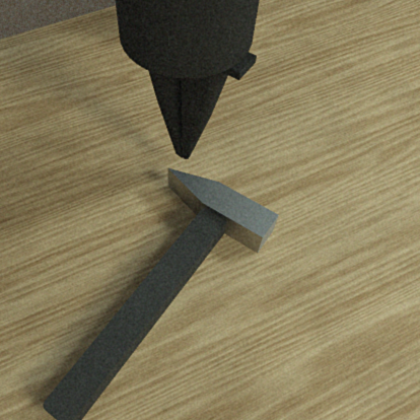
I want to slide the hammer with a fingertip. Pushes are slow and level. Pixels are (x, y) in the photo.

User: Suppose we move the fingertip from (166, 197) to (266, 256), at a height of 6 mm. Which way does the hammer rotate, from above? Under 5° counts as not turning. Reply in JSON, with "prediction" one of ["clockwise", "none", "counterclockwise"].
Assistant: {"prediction": "counterclockwise"}
